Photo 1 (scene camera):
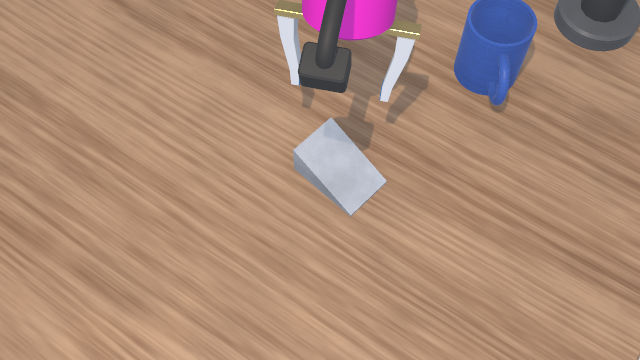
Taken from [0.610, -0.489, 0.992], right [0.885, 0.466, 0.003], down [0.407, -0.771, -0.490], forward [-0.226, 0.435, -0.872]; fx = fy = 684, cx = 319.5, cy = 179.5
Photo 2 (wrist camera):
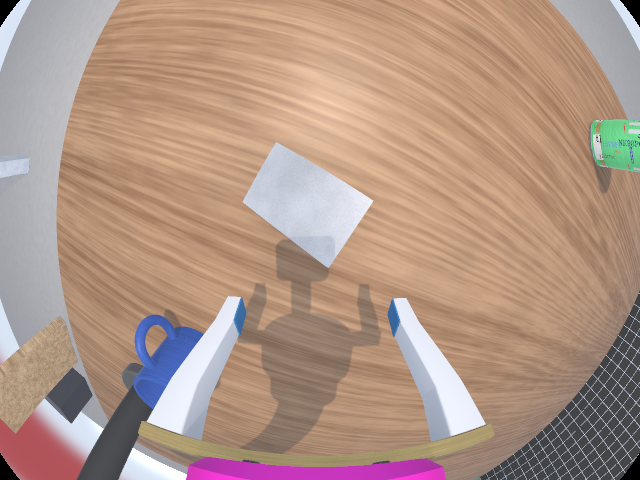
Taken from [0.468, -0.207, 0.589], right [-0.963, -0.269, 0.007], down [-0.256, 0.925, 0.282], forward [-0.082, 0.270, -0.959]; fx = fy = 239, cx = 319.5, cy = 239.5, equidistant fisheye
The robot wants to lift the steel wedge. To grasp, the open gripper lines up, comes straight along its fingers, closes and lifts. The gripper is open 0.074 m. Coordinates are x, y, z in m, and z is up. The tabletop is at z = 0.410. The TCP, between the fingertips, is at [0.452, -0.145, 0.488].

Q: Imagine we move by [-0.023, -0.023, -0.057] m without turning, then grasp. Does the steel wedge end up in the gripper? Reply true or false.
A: false

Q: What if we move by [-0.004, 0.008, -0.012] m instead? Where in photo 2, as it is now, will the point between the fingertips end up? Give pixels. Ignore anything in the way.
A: [319, 309]

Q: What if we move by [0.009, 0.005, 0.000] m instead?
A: [296, 312]

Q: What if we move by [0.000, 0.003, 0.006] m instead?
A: [315, 320]

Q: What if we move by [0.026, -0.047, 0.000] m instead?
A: [286, 201]
